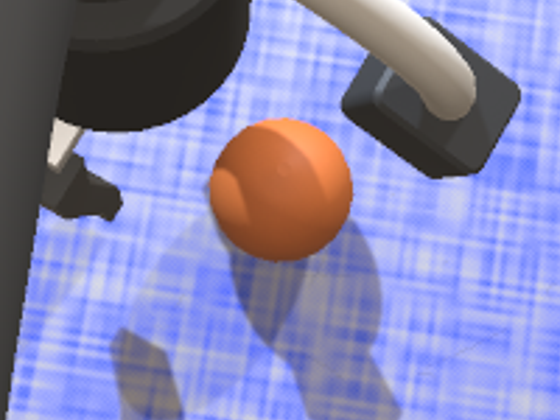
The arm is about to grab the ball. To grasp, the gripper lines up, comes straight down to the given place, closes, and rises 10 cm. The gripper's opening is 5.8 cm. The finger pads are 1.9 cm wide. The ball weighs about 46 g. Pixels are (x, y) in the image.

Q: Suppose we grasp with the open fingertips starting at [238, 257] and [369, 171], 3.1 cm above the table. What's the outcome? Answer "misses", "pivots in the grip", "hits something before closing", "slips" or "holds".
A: holds
